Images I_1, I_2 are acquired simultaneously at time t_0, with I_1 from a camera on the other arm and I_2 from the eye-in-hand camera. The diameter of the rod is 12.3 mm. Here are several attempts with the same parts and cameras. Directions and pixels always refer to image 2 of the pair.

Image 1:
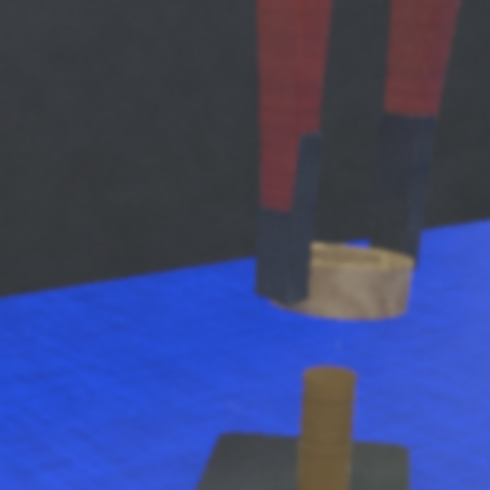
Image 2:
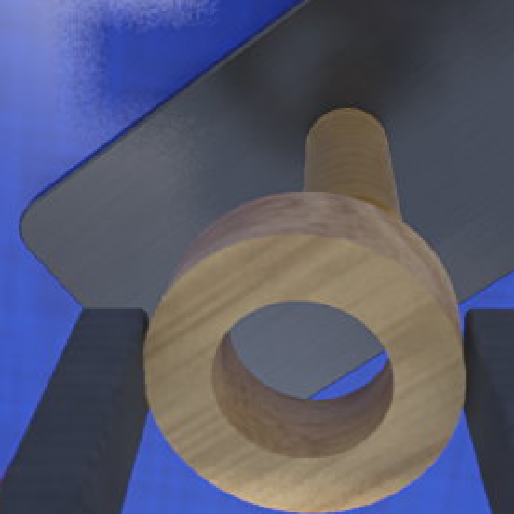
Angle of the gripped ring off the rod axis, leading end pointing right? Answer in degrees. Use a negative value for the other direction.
+4
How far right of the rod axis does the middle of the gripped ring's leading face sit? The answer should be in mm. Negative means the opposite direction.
-4.9
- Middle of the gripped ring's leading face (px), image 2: (311, 327)
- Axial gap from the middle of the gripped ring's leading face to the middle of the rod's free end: 14.7 mm

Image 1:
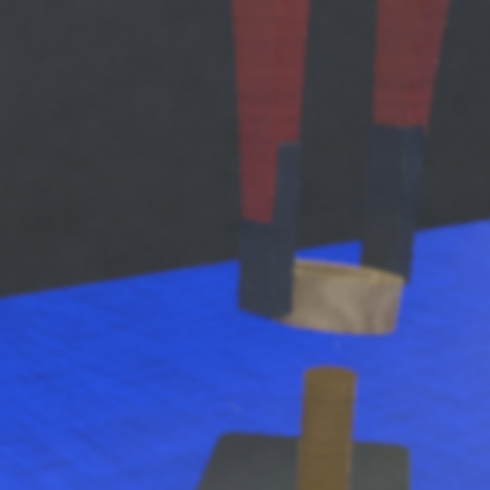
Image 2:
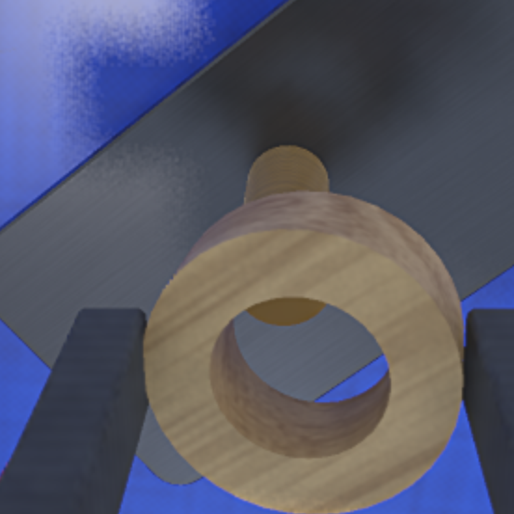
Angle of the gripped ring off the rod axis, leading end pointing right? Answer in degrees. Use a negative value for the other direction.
+9
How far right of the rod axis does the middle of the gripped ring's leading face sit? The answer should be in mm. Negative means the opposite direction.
+3.7
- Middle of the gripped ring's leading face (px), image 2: (315, 329)
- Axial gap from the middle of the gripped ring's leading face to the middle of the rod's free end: 13.4 mm

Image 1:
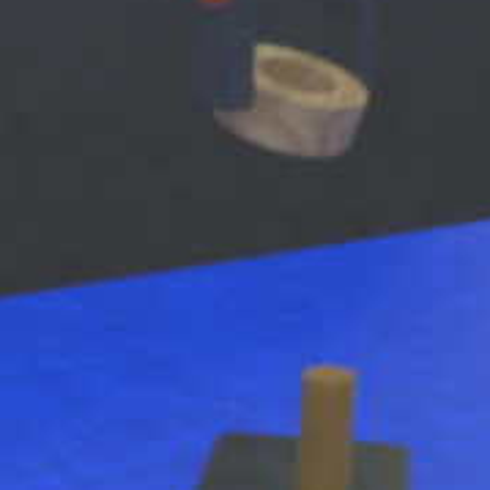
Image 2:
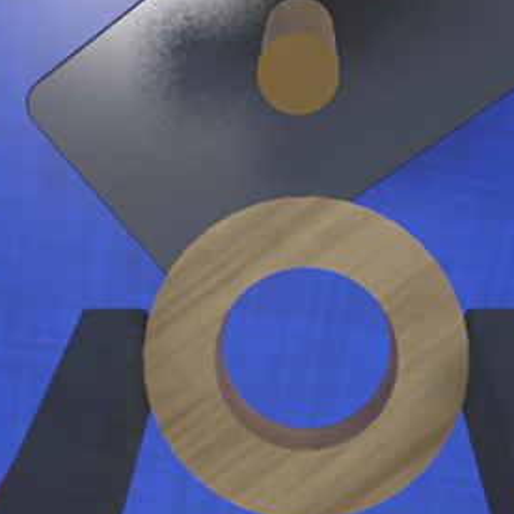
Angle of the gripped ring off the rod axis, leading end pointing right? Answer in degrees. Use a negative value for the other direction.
0
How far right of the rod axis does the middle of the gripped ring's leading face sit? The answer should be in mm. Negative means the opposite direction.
+1.5
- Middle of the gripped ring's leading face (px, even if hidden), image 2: (306, 345)
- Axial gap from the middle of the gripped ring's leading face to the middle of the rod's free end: 53.6 mm

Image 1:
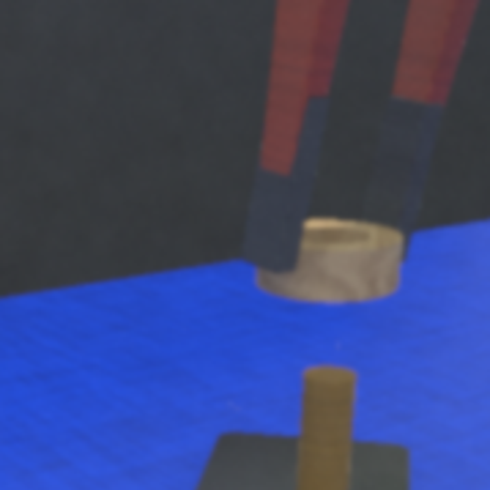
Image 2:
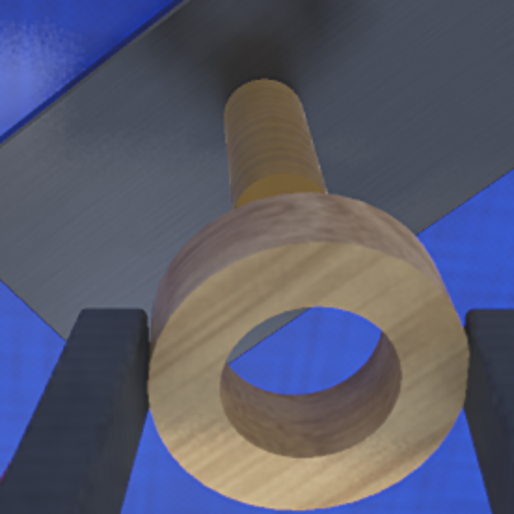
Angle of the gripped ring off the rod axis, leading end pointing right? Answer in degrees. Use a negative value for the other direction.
0
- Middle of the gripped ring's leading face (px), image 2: (299, 325)
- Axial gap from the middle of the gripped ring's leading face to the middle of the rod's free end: 20.3 mm
